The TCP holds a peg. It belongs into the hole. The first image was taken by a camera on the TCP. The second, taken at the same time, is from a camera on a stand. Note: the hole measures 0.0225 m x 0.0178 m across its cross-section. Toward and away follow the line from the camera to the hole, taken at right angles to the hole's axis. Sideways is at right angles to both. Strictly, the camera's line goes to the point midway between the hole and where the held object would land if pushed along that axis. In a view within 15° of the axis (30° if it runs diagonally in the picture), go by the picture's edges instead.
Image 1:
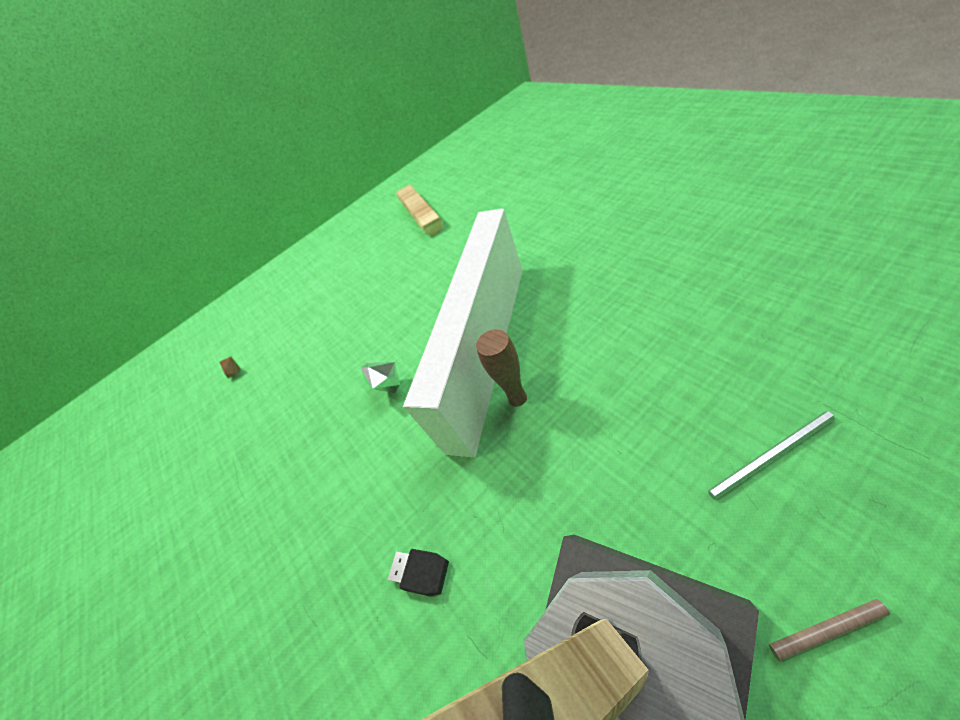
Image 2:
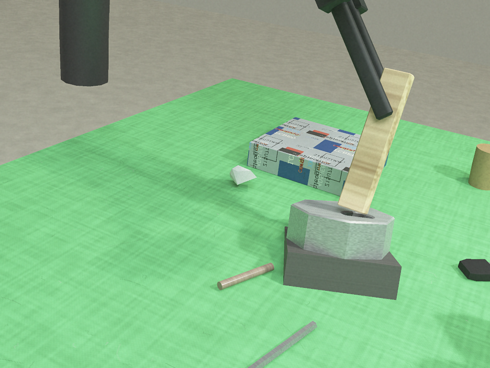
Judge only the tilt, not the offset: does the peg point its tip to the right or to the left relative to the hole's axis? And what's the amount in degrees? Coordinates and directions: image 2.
10° left
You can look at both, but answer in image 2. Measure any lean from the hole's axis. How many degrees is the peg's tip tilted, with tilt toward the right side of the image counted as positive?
-10°
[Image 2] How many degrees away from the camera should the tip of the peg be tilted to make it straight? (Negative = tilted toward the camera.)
7°
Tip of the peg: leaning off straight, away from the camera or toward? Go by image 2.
Toward
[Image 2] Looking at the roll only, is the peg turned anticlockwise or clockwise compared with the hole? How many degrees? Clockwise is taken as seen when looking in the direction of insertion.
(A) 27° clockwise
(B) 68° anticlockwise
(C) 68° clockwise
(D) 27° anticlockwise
A
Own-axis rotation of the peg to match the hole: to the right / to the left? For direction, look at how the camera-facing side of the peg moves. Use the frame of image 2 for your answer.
Right
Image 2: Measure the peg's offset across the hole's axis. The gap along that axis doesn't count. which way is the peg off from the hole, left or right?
left
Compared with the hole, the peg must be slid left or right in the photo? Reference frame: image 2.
Right
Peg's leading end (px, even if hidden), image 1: (615, 655)
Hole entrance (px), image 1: (605, 646)
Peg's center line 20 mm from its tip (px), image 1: (593, 673)
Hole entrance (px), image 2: (357, 214)
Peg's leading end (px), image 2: (352, 209)
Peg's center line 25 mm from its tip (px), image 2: (363, 176)
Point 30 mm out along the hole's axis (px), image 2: (364, 173)
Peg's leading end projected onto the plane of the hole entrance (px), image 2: (351, 214)
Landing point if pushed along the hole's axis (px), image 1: (617, 653)
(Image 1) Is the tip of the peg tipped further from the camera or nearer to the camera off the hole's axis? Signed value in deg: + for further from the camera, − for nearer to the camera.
-8
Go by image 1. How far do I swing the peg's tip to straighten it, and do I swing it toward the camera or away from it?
8°, away from the camera
